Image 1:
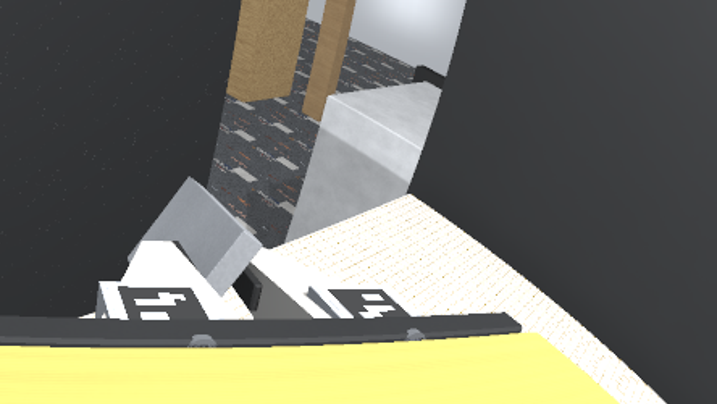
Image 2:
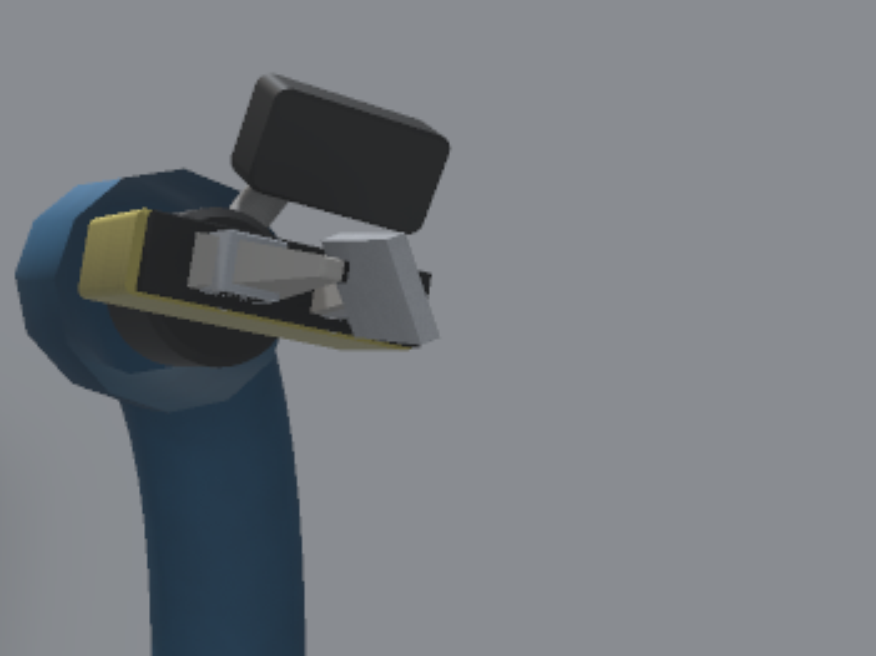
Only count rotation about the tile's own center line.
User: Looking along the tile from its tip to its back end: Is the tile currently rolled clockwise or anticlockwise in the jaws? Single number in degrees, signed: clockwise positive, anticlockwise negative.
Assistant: -32
